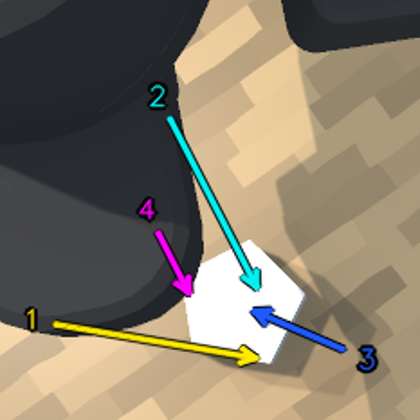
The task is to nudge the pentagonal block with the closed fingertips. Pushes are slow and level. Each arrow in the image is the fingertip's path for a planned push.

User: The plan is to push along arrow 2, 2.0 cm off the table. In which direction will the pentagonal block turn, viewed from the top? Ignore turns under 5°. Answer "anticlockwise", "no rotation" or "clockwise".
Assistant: clockwise
